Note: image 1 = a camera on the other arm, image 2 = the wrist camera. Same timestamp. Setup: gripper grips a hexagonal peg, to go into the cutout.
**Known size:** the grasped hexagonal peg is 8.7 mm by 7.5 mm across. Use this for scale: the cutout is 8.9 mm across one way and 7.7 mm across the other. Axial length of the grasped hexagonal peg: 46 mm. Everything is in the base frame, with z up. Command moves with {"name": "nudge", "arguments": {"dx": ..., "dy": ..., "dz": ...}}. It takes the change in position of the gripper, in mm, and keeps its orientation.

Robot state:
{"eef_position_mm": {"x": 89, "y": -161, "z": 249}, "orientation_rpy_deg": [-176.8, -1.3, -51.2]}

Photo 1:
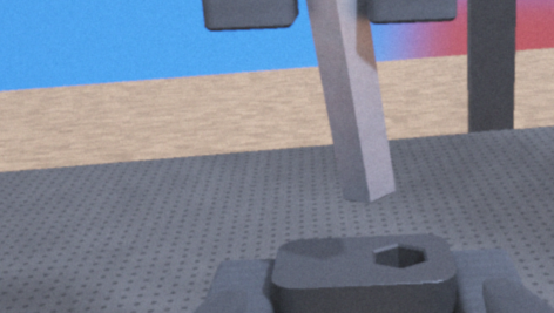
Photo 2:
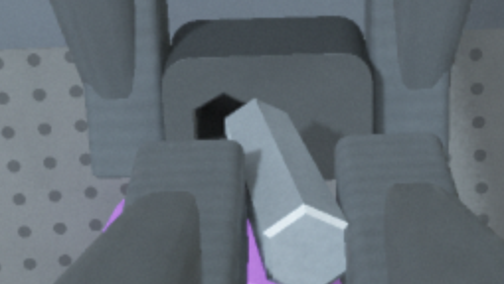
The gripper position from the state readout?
{"x": 89, "y": -161, "z": 249}
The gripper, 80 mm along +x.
{"name": "nudge", "arguments": {"dx": 80, "dy": 0, "dz": 0}}
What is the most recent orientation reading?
[-176.8, -1.3, -51.2]
